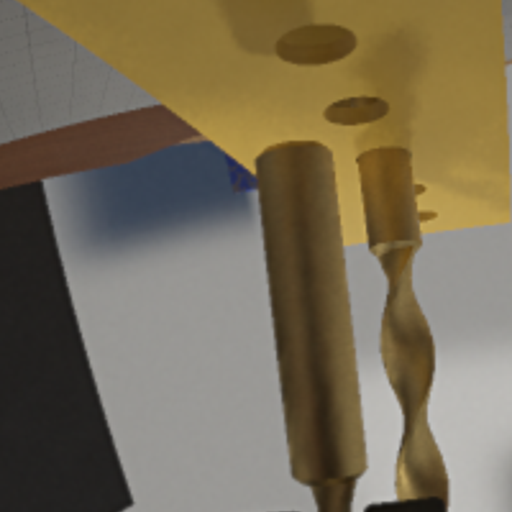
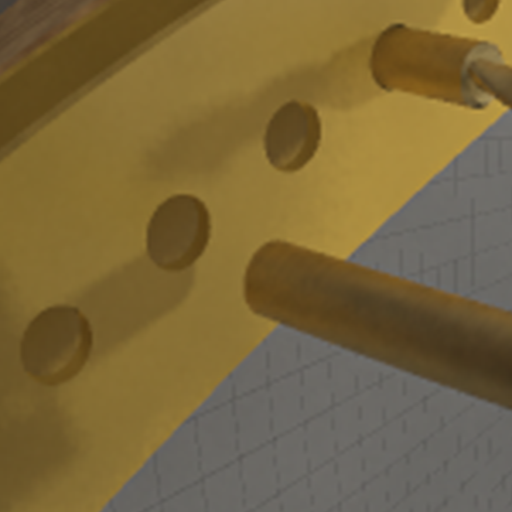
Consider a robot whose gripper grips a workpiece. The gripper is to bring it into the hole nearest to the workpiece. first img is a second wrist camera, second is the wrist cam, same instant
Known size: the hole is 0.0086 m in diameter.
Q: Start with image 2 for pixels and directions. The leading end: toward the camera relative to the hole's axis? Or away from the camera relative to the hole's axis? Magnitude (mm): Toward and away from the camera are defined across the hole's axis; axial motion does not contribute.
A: 5.0 mm away

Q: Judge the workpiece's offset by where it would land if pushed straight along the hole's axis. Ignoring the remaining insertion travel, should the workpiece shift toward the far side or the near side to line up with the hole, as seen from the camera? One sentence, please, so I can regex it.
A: It should shift toward the near side.

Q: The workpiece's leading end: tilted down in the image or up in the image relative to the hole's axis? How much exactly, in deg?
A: 4.4° down

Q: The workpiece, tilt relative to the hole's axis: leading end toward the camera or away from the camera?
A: toward

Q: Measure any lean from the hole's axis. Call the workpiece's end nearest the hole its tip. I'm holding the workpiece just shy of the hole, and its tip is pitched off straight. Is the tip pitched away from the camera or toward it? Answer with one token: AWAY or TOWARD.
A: TOWARD
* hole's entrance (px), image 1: (316, 45)
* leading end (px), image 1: (292, 150)
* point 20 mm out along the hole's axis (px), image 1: (337, 220)
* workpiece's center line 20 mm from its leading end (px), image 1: (314, 336)
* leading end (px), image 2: (266, 276)
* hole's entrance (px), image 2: (179, 233)
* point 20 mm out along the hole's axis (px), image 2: (291, 288)
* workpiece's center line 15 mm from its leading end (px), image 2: (374, 314)
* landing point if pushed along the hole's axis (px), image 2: (210, 248)
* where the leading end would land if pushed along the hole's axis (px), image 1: (283, 65)

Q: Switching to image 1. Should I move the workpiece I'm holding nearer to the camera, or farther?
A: I should move it nearer.

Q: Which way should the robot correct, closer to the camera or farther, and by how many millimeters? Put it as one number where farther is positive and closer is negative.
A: -3.5 mm

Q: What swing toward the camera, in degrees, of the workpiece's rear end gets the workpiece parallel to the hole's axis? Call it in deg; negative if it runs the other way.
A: 5.8
